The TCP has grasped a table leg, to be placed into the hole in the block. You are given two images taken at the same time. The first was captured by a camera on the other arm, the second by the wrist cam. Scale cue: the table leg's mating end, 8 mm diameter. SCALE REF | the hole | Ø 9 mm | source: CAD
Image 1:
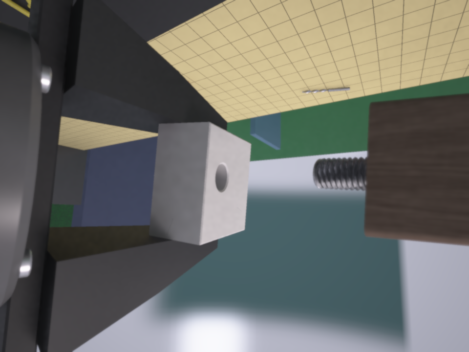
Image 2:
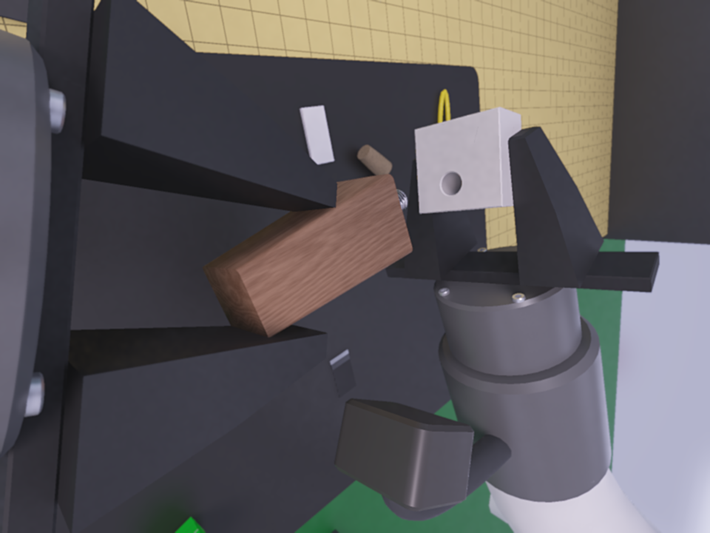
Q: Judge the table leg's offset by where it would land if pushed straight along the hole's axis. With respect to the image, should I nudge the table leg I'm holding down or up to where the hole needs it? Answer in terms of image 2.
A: up

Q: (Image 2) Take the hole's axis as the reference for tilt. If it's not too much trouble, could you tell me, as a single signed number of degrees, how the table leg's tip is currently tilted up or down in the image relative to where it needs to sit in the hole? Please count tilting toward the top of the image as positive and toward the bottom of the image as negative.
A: +20°

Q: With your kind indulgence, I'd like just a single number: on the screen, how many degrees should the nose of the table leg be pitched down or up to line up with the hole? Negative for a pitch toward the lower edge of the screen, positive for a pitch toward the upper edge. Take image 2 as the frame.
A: -20°

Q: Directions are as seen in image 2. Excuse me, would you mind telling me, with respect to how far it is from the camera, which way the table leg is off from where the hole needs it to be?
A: Too far from the camera

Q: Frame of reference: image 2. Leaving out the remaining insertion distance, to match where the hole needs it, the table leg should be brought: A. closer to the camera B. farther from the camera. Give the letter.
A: A

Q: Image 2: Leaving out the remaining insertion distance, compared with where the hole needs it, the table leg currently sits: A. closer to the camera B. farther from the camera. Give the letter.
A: B
